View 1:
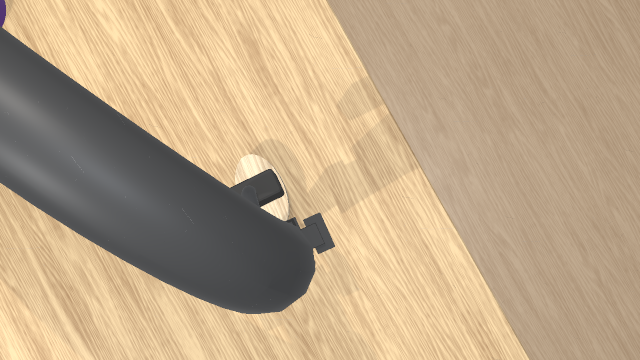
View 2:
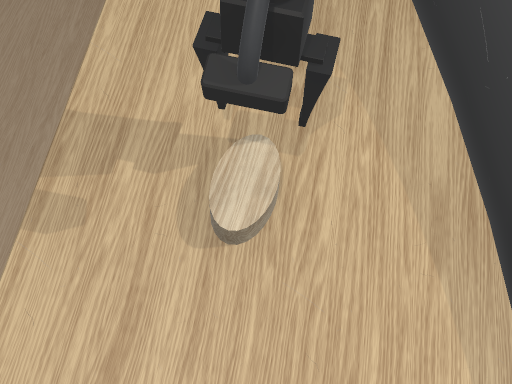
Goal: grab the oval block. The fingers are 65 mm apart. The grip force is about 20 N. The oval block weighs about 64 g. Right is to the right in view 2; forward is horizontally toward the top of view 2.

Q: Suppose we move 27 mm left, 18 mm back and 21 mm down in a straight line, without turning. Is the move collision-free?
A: No.
